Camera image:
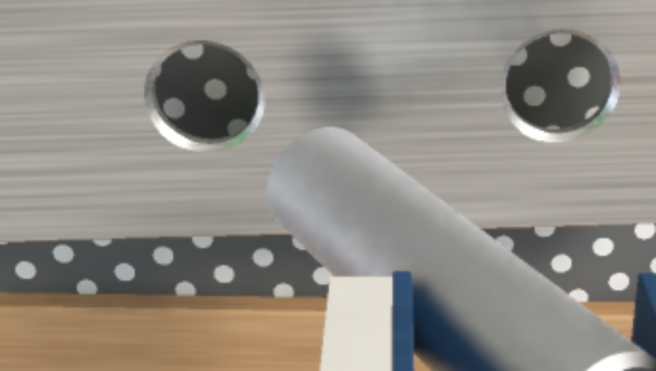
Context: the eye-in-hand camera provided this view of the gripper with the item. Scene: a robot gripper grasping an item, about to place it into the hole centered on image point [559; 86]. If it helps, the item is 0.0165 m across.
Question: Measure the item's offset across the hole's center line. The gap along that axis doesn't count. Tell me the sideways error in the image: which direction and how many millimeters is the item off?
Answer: Left, 37.5 mm
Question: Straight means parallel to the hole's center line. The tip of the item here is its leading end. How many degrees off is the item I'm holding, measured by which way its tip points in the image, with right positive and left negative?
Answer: -31°
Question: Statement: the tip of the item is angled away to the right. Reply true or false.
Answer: false
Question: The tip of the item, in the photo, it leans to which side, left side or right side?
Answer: left
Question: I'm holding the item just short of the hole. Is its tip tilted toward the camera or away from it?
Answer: Toward the camera.
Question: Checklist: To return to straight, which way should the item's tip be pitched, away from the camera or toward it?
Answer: The tip should be pitched 6° away from the camera.
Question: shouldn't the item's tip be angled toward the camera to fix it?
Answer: no
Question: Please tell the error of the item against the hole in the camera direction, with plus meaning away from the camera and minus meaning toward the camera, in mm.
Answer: +3.3 mm
